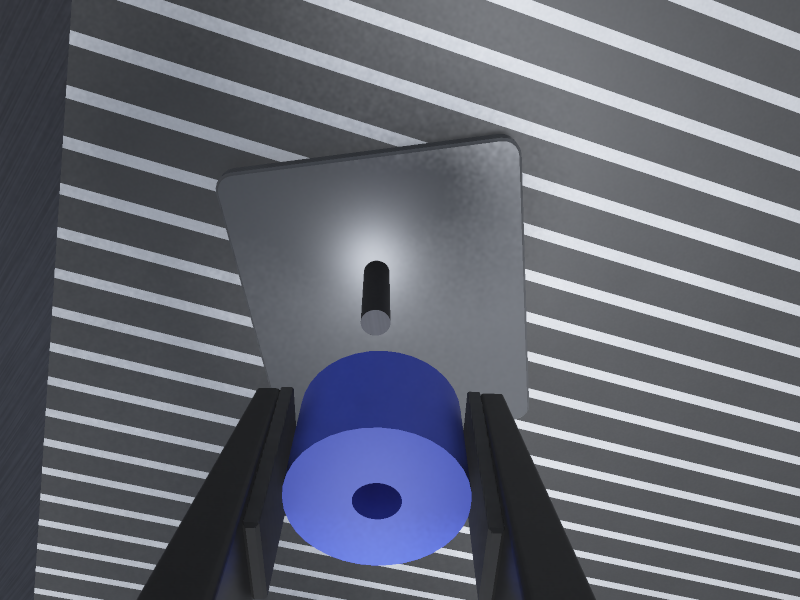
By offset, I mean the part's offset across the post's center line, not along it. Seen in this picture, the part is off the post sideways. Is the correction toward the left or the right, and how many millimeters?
Toward the left, 1 mm
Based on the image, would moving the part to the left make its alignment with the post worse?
No
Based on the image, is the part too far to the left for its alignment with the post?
No
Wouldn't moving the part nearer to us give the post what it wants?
No
